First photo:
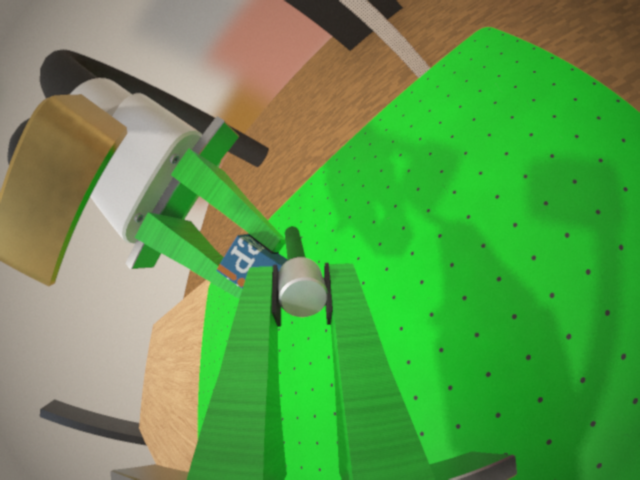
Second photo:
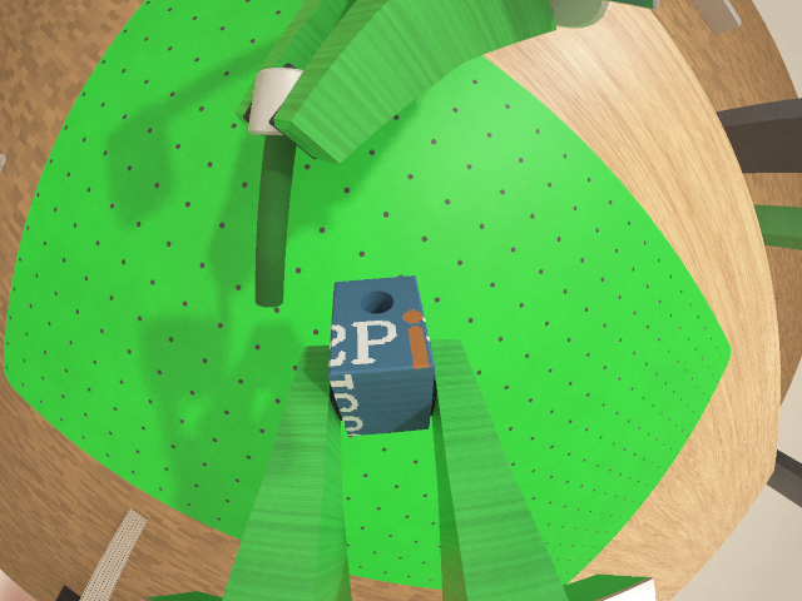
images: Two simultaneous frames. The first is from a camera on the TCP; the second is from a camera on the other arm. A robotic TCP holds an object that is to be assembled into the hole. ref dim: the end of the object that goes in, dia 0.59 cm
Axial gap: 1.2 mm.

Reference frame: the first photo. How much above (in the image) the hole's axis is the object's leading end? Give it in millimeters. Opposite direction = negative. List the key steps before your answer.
Tip at [292, 233], hole at [259, 276]
Gap along the axis ≈ 1.2 mm
Pushed straight in, it lands at [292, 233]
Its miss has a component of 43.3 px up in the image
Scale that way ≈ 2.47 px/mm
Offset = 43.3 / 2.47 = 17.5 mm
Answer: 17.5
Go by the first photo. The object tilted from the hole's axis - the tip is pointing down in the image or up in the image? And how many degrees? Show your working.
Tip at [292, 233]
30 mm back along its center line: [298, 271]
If it were straight, that would be at [286, 236]
The difference has a component of 35.6 px down in the image
At about 3.43 px/mm, that's 35.6 / 3.43 = 10.4 mm
Its rear end leans asin(10.4 / 30) = 20° that way, so its tip points up in the image
Answer: 20° up
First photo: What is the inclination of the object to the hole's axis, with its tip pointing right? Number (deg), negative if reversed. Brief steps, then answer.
Tip at [292, 233]
30 mm back along its center line: [298, 271]
If it were straight, that would be at [286, 236]
The difference has a component of 12.0 px right
At about 3.44 px/mm, that's 12.0 / 3.44 = 3.5 mm
Its rear end leans asin(3.5 / 30) = 7° that way, so its tip points left
Answer: -7
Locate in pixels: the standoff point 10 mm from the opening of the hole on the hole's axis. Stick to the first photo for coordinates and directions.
[254, 281]
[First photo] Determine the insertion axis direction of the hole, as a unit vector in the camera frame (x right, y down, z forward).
[-0.05, -0.06, 1.00]
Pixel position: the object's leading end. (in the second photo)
[269, 301]
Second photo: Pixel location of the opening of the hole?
[376, 302]
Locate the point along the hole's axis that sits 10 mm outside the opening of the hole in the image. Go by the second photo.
[373, 260]
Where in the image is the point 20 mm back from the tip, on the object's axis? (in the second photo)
[273, 204]
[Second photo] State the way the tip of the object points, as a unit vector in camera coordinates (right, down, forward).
[-0.17, 0.90, 0.39]
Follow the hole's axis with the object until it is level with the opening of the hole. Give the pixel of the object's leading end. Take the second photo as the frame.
[270, 305]
